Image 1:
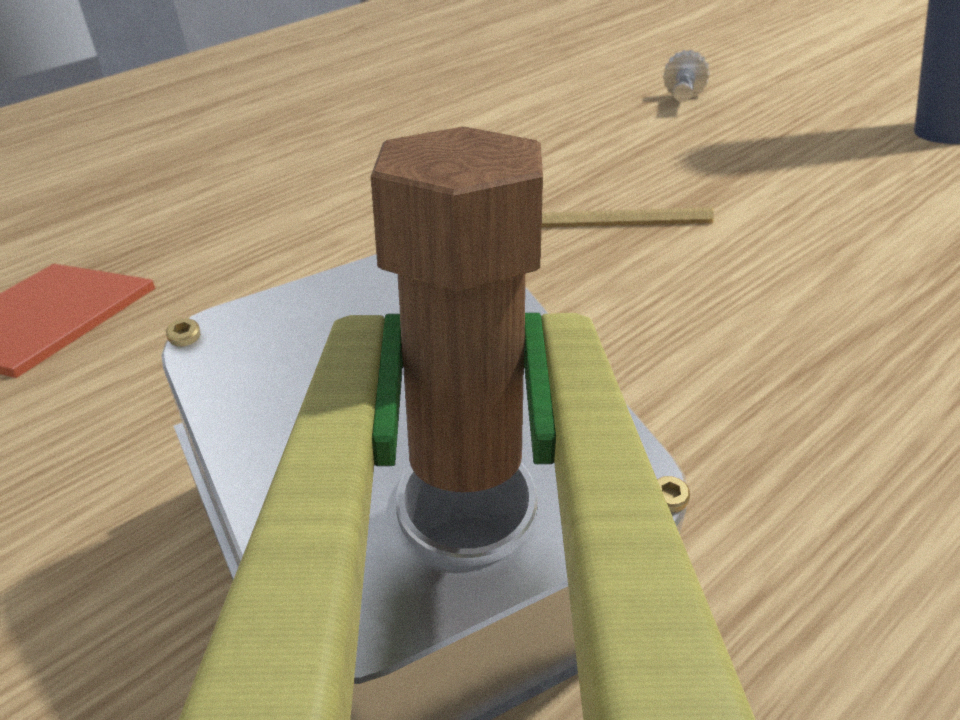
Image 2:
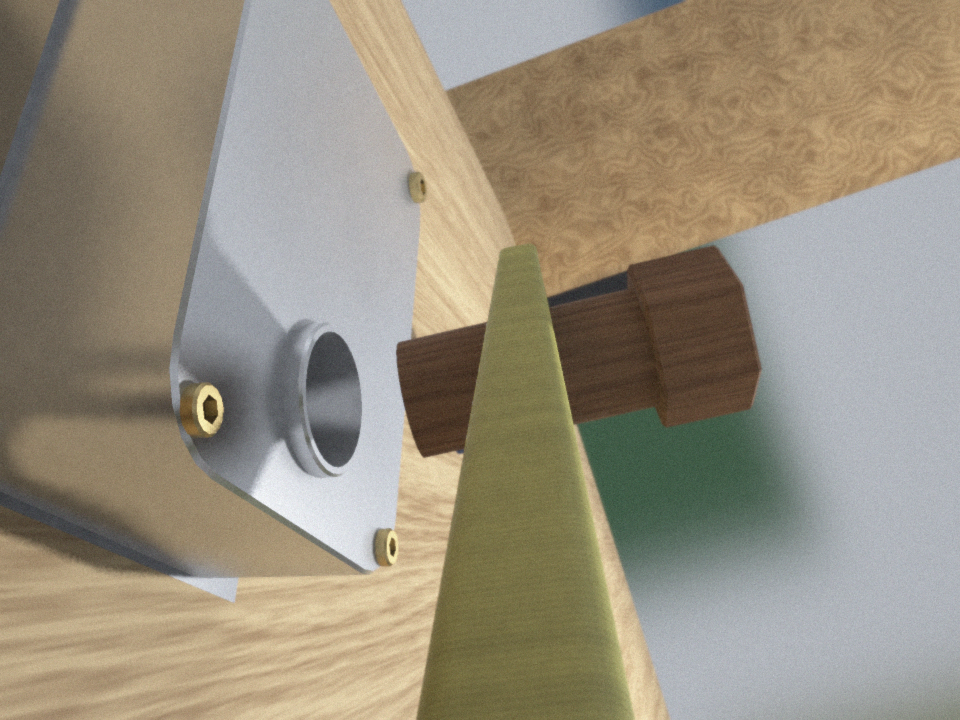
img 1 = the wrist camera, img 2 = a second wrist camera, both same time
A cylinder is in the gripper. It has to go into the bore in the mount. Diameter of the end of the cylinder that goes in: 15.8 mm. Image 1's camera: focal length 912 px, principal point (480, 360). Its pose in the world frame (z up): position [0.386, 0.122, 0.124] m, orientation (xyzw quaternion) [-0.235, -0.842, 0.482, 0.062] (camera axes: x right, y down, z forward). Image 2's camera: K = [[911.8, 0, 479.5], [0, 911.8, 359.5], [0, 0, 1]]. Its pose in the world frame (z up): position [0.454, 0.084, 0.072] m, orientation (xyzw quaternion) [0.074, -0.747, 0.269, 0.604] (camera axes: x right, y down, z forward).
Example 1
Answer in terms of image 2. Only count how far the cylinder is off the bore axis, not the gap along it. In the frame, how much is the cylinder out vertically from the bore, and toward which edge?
0.9 mm, toward the bottom edge
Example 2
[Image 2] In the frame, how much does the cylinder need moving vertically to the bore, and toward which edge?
0.9 mm, toward the top edge
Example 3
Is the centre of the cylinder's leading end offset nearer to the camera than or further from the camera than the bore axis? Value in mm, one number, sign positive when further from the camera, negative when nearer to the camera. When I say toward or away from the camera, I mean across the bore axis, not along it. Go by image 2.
-1.3
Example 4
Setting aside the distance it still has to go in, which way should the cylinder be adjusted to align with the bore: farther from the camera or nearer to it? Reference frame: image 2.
Farther
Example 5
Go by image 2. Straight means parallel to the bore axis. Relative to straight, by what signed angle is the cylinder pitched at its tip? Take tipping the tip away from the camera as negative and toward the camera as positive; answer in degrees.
+10°
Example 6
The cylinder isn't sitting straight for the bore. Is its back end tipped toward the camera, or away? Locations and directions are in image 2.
Away
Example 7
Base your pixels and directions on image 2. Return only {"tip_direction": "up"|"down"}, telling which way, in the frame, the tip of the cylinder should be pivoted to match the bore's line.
{"tip_direction": "up"}
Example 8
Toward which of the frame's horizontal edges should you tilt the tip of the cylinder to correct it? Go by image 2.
Toward the top edge
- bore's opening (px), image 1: (466, 495)
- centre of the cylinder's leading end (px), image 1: (465, 455)
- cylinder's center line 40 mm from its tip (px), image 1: (459, 183)
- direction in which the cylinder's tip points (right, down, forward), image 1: [0.01, 0.85, 0.53]
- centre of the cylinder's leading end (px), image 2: (412, 399)
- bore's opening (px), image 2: (335, 399)
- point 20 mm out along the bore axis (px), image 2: (475, 388)
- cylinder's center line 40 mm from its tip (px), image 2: (709, 332)
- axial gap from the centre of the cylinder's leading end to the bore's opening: 11.5 mm
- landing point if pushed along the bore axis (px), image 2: (332, 405)
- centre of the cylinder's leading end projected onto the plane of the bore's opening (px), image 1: (466, 503)
